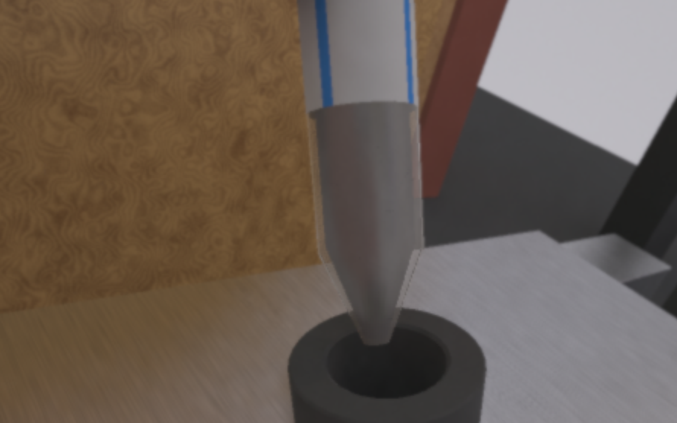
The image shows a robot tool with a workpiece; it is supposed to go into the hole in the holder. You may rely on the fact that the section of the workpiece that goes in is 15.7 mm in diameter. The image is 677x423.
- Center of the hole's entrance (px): [386, 356]
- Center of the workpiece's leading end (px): [376, 342]
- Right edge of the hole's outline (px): [446, 356]
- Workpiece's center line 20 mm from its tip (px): [368, 209]
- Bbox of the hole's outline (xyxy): [325, 323, 446, 396]
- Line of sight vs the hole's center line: 53.6°
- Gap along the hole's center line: 2.2 mm
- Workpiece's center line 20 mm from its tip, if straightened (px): [374, 219]
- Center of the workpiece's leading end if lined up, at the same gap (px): [386, 345]
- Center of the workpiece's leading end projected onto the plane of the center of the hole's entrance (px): [376, 353]
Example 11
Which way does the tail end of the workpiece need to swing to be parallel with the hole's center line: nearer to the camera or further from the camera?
Nearer
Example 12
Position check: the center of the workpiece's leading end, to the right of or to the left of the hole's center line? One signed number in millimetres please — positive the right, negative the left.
-1.5
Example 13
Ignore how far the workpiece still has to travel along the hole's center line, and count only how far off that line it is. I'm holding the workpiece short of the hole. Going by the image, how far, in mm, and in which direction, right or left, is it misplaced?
1.5 mm, left
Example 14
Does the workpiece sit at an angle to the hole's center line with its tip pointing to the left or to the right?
Right
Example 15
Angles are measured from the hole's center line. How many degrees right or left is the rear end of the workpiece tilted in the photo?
2.6° left.
